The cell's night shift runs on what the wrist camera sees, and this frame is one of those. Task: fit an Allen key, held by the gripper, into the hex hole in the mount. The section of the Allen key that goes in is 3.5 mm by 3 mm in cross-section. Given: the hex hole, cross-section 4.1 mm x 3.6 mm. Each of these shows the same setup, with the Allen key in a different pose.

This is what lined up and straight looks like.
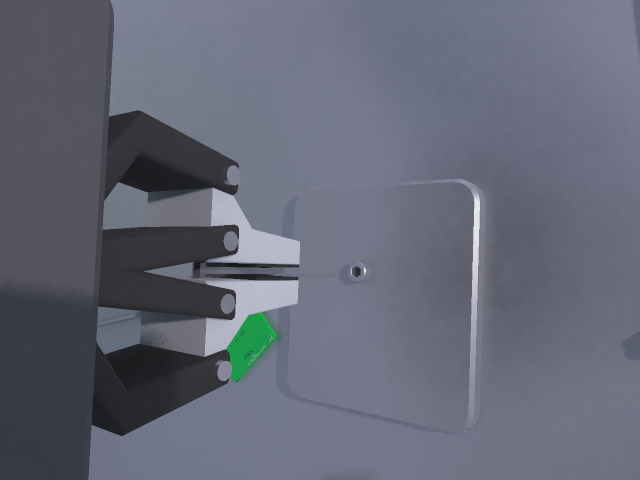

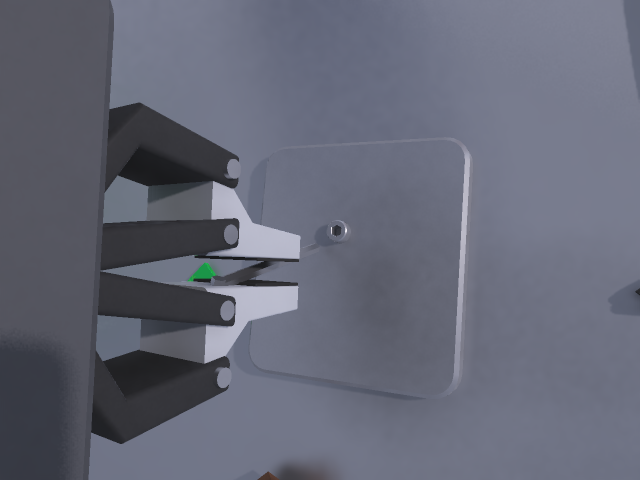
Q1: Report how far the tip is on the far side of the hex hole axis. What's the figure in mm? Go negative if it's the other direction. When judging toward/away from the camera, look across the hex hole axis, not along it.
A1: 5.1

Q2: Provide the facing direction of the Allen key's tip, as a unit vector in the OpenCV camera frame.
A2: [0.39, -0.14, 0.91]

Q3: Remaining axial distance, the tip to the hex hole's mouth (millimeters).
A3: 0.5 mm

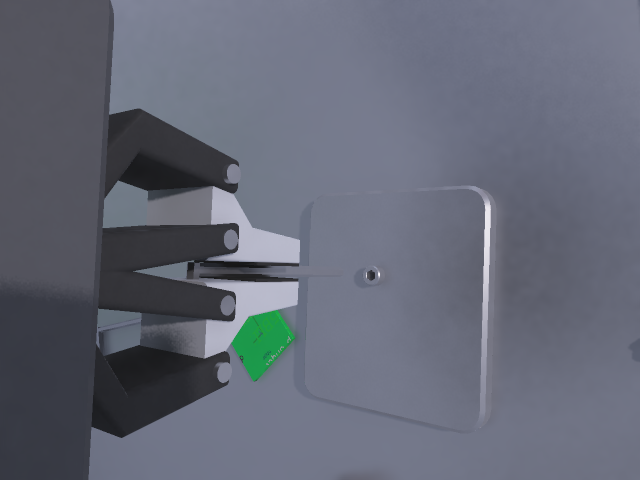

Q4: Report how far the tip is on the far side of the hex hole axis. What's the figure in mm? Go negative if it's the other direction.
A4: -2.3

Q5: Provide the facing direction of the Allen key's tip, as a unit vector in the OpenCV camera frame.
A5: [0.64, 0.06, 0.77]

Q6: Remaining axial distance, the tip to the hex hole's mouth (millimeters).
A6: 23.3 mm

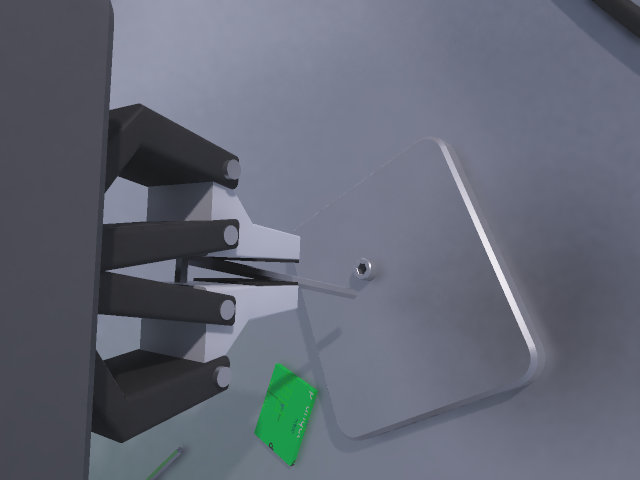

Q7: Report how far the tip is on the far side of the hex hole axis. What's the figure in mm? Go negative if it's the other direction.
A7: -5.0

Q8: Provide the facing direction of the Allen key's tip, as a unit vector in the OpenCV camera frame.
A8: [0.77, 0.22, 0.60]

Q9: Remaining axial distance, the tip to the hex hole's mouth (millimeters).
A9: 8.5 mm

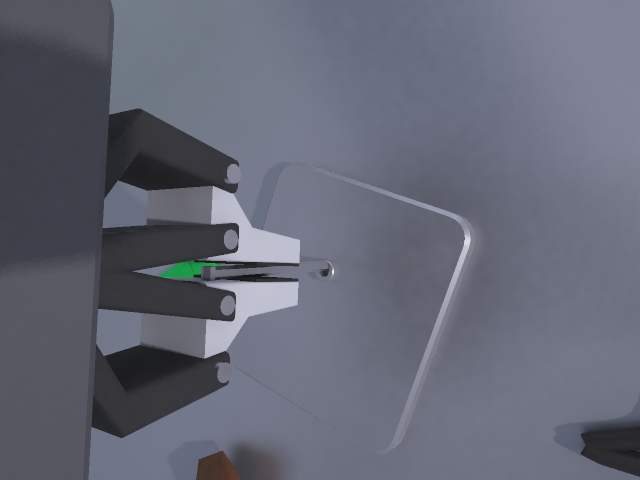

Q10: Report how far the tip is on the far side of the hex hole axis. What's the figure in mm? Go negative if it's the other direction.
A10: -0.7

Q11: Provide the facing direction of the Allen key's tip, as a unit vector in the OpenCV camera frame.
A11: [0.48, 0.01, 0.88]

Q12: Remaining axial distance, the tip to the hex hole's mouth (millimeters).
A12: 0.7 mm

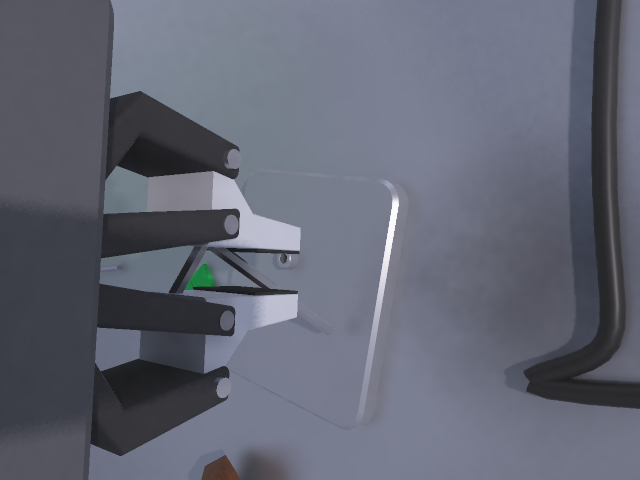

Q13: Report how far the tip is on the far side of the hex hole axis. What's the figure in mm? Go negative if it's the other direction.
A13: -23.9

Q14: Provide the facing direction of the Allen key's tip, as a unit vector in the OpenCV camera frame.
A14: [0.53, 0.50, 0.68]

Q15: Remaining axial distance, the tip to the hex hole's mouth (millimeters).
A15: 1.4 mm

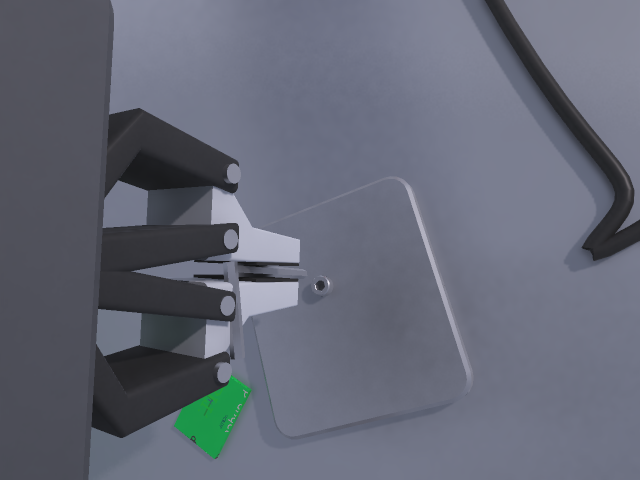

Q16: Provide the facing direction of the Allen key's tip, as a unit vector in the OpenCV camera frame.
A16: [0.26, 0.08, 0.96]

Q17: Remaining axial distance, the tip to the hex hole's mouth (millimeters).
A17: 15.8 mm

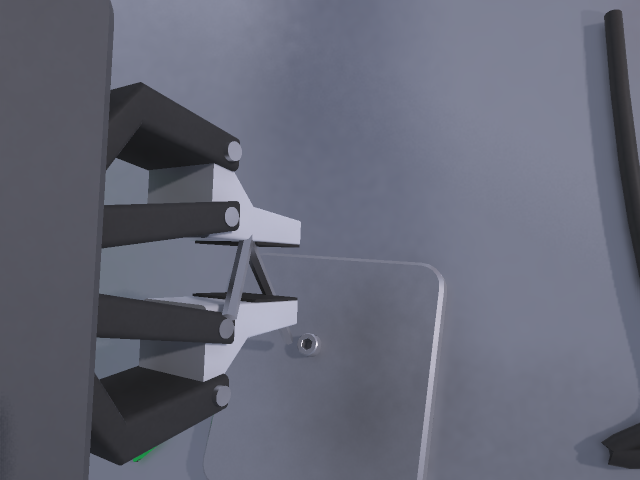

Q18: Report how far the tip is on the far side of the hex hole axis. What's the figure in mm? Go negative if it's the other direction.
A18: 5.7

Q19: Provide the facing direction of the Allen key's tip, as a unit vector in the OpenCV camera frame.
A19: [0.12, 0.57, 0.81]

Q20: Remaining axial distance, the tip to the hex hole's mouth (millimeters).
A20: 2.4 mm
